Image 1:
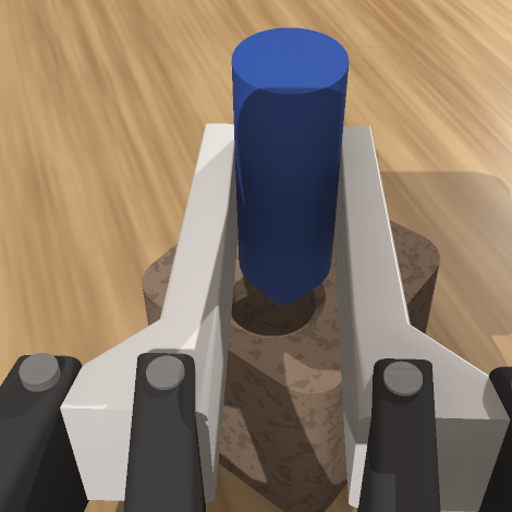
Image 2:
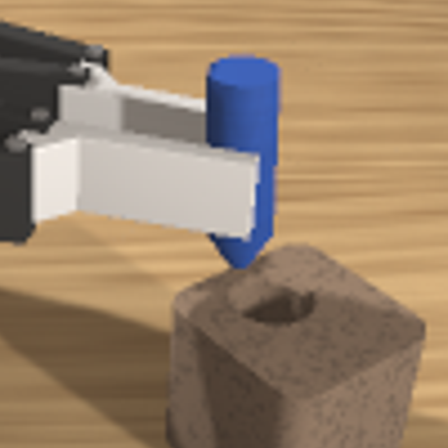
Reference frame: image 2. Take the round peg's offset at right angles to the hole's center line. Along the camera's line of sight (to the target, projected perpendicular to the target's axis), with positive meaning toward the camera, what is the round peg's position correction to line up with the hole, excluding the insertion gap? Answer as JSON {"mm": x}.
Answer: {"mm": -1.3}
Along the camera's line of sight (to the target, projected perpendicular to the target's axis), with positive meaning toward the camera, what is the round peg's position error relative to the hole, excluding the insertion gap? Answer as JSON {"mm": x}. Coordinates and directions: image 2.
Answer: {"mm": 1.3}
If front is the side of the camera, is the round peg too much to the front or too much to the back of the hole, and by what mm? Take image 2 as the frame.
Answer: Too much to the front, 1.3 mm.
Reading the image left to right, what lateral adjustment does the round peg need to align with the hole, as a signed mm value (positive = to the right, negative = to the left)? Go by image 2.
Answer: +10.0 mm
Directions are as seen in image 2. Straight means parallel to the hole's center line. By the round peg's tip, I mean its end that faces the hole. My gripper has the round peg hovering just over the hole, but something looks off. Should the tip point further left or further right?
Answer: Further left.
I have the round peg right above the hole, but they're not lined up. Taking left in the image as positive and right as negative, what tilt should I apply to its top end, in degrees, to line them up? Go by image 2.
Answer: -3°
